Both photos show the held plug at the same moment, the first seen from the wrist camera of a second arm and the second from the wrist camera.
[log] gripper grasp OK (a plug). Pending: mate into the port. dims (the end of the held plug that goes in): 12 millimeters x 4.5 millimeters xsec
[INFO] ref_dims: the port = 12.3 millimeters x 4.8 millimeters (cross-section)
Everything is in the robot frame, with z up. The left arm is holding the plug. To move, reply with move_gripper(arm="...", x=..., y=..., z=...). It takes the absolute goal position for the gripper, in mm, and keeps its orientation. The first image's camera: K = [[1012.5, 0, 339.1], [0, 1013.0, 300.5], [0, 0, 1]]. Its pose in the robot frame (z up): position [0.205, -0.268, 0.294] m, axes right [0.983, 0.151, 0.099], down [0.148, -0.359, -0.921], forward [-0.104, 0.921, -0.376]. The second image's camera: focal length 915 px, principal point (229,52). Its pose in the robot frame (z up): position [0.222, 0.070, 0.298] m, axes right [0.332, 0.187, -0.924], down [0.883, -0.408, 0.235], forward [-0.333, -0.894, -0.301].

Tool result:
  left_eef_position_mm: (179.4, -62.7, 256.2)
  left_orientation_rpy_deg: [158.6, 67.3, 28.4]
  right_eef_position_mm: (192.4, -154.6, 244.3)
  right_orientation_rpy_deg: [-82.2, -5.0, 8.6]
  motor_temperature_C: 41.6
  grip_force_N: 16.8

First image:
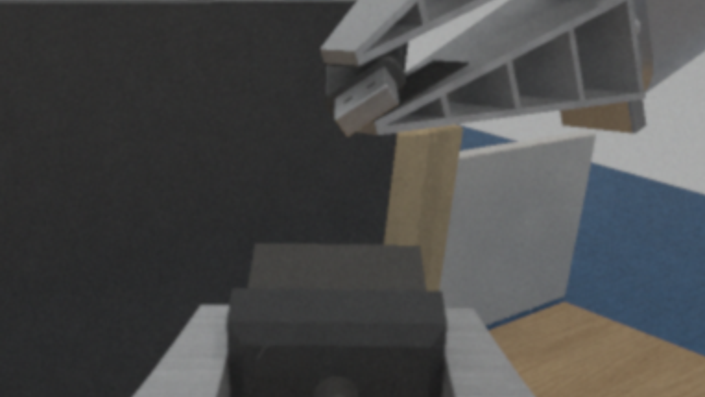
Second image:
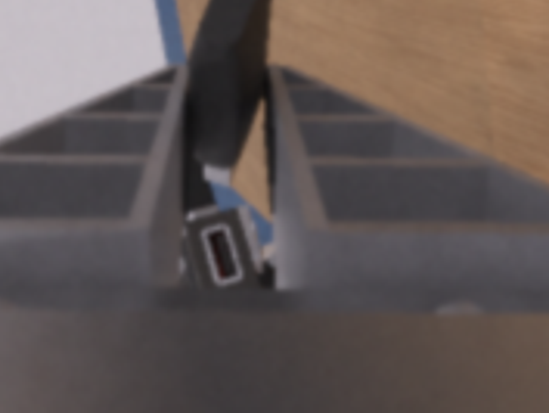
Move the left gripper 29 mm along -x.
move_gripper(arm="left", x=150.4, y=-62.7, z=256.2)
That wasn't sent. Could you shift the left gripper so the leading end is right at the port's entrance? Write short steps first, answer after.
Now at (179.4, -62.7, 256.2)
Move by (6.0, -68.8, -9.9)
x: 179.4 + 6.0 = 185.4
y: -62.7 - 68.8 = -131.5
z: 256.2 - 9.9 = 246.3
Final answer: move_gripper(arm="left", x=185.4, y=-131.5, z=246.3)
